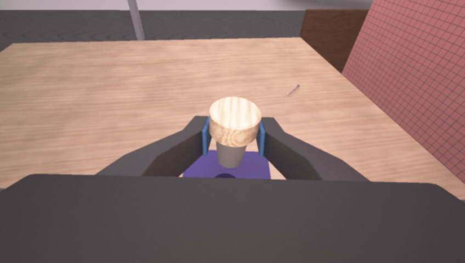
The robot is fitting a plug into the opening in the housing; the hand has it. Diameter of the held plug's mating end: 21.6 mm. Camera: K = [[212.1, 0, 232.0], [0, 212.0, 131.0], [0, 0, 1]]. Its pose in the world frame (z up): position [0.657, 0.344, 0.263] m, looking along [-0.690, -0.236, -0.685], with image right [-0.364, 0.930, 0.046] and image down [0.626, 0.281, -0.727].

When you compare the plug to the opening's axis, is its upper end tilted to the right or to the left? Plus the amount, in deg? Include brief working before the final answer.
Leading end at (229, 158)
30 mm back along its center line: (233, 127)
If it were straight, that would be at (231, 127)
The difference has a component of 2.4 px to the right
At about 1.62 px/mm, that's 2.4 / 1.62 = 1.5 mm
Its upper end leans asin(1.5 / 30) = 3° that way, so its leading end points to the left
Answer: 3 degrees right
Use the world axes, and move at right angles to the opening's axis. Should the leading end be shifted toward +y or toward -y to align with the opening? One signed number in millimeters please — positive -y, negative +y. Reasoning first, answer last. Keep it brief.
Move to the right ≈ -2.3 mm, along [-0.34, 0.94, 0.00]
Move further from the camera ≈ -2.9 mm, along [-0.94, -0.34, 0.00]
y: -2.3 × 0.94 + -2.9 × -0.34 = -1.2 mm
Answer: 1.2
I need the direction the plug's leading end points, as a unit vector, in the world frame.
[0.03, -0.04, -1.00]
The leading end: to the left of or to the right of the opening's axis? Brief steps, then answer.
Leading end at (229, 158), opening at (225, 184)
Gap along the axis ≈ 29.6 mm
Pushed straight in, it lands at (228, 181)
Its miss has a component of 2.9 px to the right
Scale that way ≈ 1.24 px/mm
Offset = 2.9 / 1.24 = 2.3 mm
Answer: right
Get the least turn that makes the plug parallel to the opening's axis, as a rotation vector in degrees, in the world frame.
[2, 2, 0]
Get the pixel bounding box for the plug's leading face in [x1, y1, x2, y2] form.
[217, 149, 241, 168]
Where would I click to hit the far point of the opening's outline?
(225, 173)
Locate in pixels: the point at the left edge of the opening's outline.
(211, 184)
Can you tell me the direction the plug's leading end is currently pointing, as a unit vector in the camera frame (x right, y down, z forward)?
[-0.10, 0.73, 0.67]
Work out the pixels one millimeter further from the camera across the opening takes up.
1.1
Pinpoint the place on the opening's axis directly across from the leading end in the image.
(226, 161)
